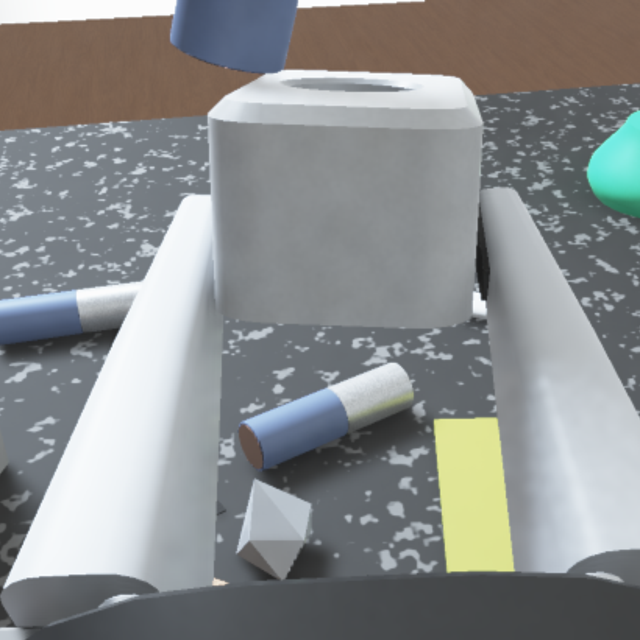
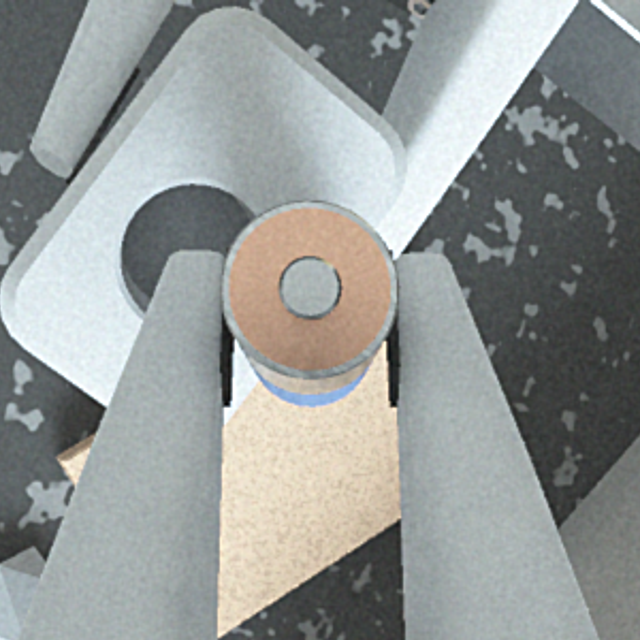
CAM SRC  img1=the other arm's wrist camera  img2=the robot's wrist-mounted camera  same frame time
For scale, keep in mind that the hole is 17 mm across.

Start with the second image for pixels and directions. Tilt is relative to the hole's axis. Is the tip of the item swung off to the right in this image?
Yes.
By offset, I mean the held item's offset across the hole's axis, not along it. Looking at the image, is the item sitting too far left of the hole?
No
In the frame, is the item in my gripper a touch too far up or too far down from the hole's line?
down
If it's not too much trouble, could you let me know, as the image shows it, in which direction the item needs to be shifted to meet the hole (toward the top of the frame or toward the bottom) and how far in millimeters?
Toward the top of the frame, 9.6 mm
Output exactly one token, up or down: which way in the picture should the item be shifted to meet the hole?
up
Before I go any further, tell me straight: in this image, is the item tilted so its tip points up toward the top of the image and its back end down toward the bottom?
No
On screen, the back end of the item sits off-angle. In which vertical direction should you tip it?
Down
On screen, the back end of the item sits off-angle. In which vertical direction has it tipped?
Up
